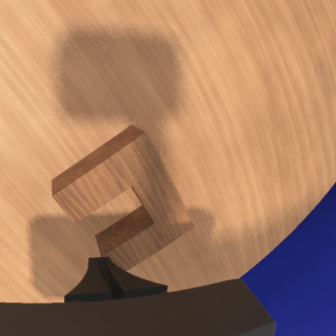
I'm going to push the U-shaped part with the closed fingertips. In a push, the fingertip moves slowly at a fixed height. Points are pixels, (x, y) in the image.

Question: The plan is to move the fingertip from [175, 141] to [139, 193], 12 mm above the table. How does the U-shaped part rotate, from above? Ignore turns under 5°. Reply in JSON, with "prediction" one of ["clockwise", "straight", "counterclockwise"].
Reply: {"prediction": "straight"}
